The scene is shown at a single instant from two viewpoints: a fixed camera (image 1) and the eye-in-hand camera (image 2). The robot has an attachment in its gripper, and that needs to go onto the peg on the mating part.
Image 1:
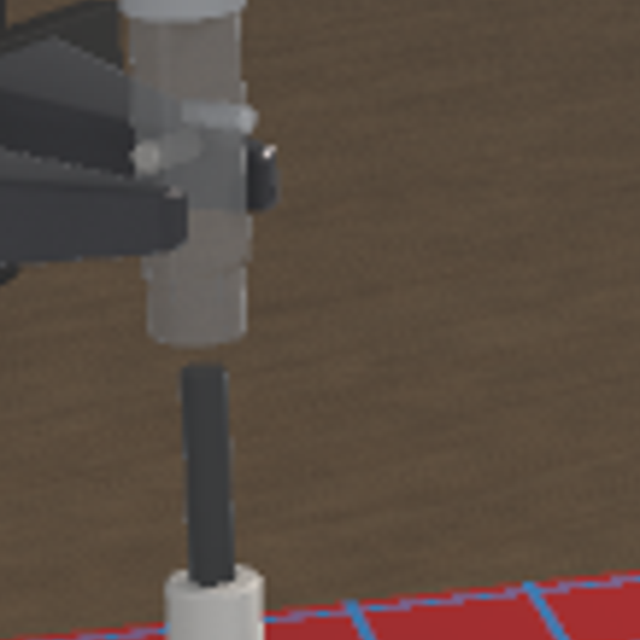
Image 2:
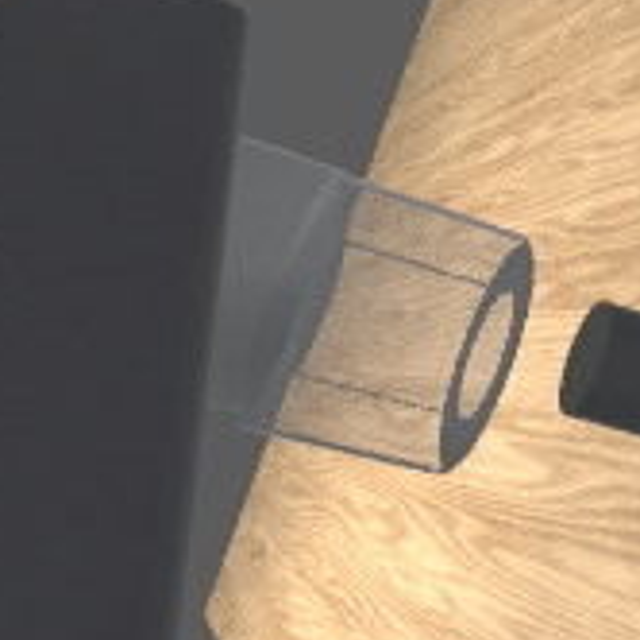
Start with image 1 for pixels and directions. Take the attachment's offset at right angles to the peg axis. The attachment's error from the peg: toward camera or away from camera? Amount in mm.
Away from camera, 1.2 mm.
